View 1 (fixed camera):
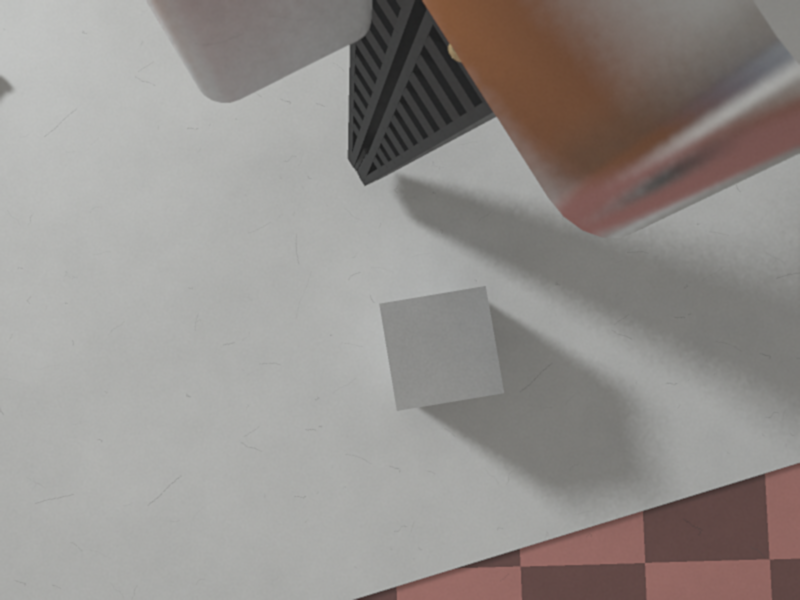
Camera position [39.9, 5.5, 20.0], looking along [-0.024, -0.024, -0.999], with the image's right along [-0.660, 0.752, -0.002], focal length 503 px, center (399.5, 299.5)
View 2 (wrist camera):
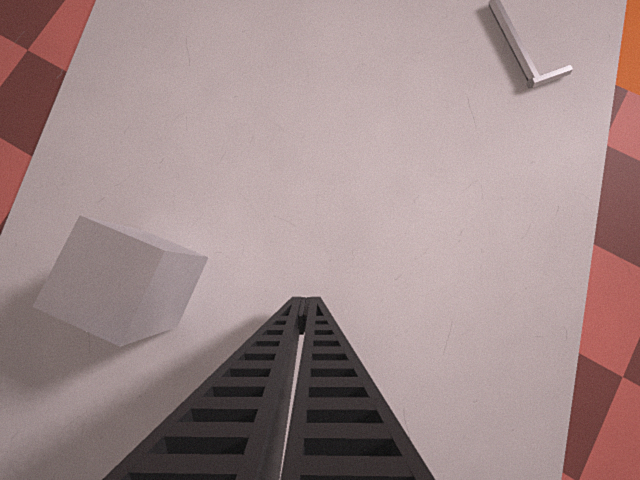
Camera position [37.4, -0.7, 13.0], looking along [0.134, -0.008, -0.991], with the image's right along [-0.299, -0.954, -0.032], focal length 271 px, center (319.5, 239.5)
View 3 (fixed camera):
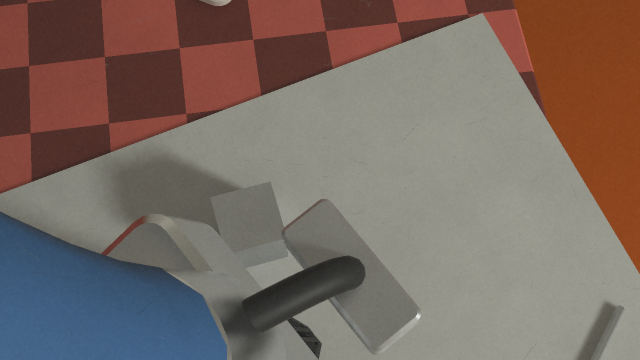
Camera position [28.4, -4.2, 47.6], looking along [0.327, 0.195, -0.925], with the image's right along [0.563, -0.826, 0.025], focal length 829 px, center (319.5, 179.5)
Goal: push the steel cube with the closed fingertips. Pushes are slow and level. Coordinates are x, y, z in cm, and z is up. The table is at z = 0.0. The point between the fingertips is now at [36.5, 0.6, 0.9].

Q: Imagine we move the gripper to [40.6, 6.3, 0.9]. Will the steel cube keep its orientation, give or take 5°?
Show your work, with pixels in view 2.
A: The push goes from [306, 305] to [162, 256].
In view 2, it goes mostly left.
The center of mass is at [134, 278]. Projected to the push's height, it's at [149, 277].
The push's line passes above the center of mass.
Pushing left, above the center of mass, turns it counterclockwise.
Answer: No
